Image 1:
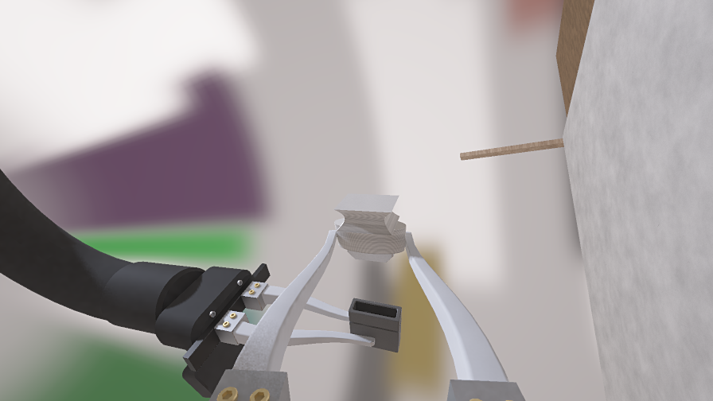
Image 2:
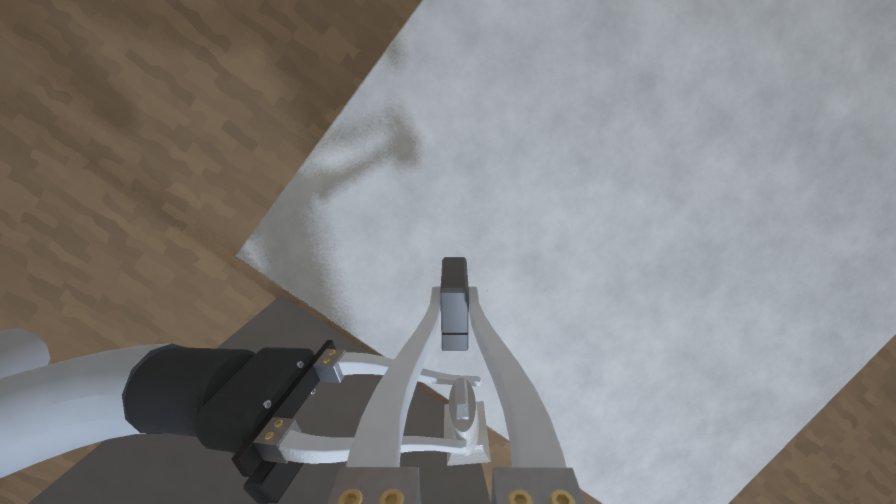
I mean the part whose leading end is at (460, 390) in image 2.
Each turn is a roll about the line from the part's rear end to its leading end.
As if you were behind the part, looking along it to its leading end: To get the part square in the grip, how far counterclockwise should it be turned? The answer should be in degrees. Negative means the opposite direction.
14.5
